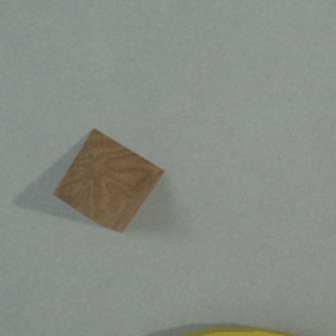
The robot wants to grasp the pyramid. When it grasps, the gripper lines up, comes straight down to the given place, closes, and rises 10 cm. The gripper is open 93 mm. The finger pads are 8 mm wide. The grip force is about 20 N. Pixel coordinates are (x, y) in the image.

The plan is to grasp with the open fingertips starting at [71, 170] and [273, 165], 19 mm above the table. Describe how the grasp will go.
A finger catches its edge, and pushes it aside.
